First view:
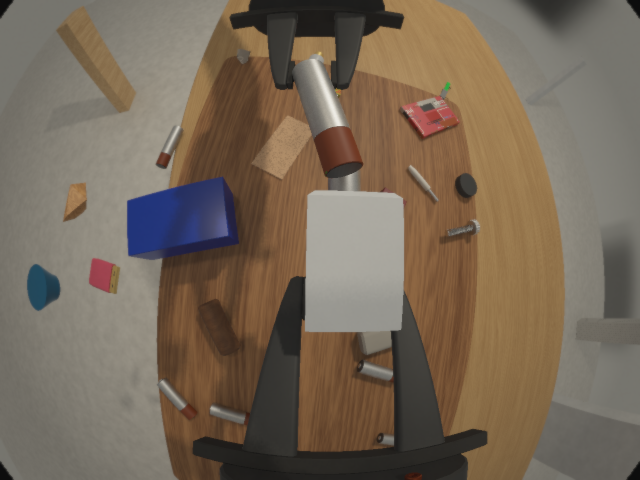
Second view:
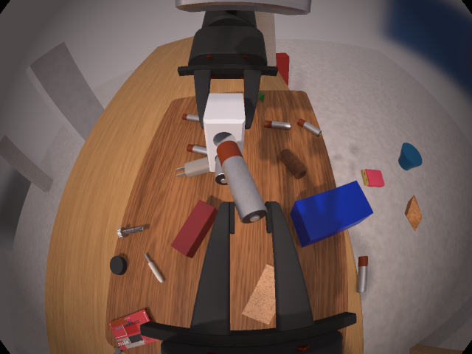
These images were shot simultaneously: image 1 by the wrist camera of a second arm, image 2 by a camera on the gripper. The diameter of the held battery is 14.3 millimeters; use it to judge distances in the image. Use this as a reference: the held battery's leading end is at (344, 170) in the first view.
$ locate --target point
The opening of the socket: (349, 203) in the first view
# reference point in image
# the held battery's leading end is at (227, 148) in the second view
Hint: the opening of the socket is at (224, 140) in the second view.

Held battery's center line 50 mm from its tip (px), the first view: (308, 70)

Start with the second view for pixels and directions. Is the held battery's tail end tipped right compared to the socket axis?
Yes

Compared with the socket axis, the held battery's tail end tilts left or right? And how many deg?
Right, 17°
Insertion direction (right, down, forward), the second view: [-0.01, -0.80, 0.60]
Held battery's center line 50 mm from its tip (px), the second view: (254, 217)
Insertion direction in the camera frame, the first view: [-0.02, 1.00, -0.08]
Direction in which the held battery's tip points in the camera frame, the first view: [0.27, 0.96, -0.07]
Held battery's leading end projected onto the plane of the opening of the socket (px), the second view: (227, 137)
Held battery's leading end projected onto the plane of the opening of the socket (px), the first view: (344, 200)
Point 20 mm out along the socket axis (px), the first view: (349, 151)
